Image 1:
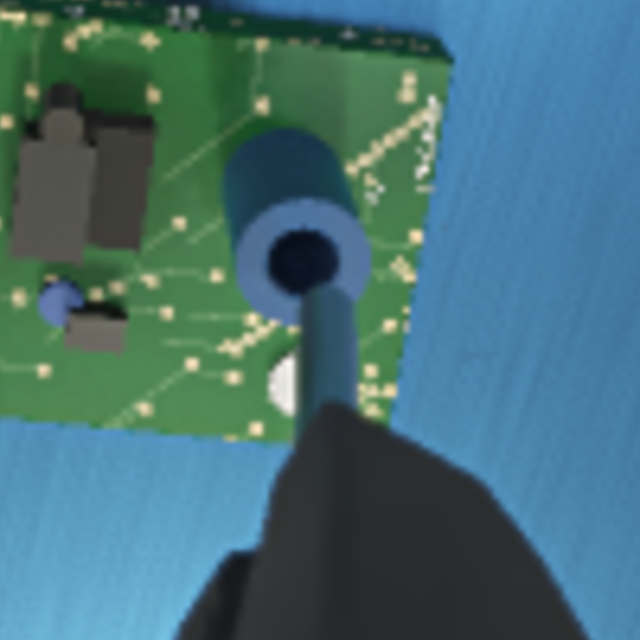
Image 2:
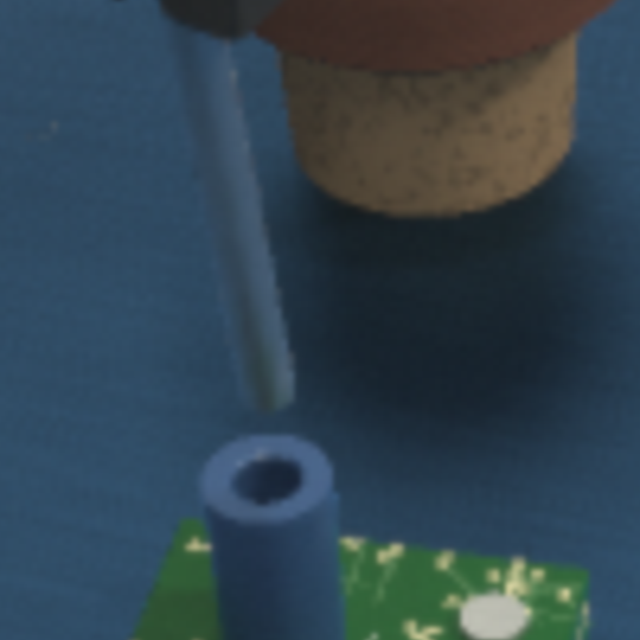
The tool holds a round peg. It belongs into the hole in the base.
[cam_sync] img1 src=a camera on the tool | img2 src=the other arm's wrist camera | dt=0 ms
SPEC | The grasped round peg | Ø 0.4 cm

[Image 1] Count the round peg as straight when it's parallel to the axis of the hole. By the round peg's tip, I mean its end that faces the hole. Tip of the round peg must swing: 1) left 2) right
1

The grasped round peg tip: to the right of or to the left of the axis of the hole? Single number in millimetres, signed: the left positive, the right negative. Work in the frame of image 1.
-1

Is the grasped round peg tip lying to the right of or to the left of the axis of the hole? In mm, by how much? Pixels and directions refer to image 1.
1 mm right

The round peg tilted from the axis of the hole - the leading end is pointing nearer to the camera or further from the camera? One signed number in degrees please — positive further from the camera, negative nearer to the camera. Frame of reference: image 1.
4

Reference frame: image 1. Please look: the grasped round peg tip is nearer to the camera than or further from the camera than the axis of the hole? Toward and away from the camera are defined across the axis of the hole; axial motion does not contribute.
Further
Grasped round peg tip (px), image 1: (326, 312)
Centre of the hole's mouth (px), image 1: (303, 264)
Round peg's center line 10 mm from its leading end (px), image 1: (326, 365)
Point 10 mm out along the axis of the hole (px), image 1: (317, 317)
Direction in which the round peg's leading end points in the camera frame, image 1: [0.00, -0.37, 0.93]
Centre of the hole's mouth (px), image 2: (266, 477)
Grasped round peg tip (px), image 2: (268, 391)
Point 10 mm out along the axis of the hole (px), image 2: (254, 373)
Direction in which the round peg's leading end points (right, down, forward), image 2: [0.09, 0.63, 0.77]
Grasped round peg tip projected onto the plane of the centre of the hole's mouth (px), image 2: (276, 470)
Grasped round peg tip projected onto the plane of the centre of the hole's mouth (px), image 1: (315, 272)
